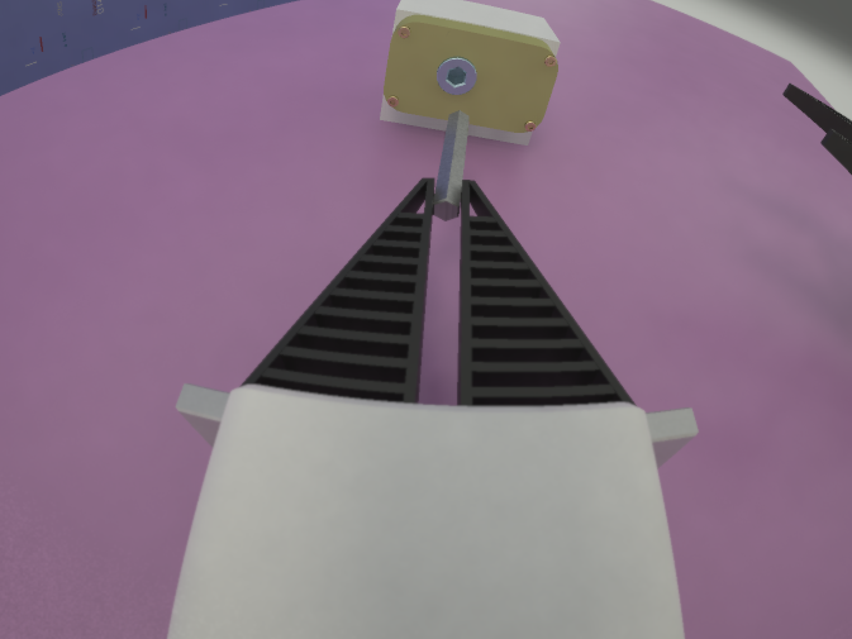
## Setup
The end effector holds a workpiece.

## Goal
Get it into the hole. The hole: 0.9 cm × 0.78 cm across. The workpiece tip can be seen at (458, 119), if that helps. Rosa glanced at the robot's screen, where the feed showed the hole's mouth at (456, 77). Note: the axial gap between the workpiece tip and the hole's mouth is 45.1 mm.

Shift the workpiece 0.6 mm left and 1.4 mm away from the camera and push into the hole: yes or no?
No. Swing the workpiece's tail end 5° right, pivoting on its tip. Twist it 9° clockwise, as seen from its tail end. Then make that move, and push it straight in.
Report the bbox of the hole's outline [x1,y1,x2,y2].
[447, 68, 465, 85]
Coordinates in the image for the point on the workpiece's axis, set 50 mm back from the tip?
(446, 205)
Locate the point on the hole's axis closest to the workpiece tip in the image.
(457, 123)
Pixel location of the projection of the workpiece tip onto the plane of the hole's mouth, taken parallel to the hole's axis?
(457, 74)
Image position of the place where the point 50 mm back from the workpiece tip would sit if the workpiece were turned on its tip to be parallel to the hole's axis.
(460, 202)
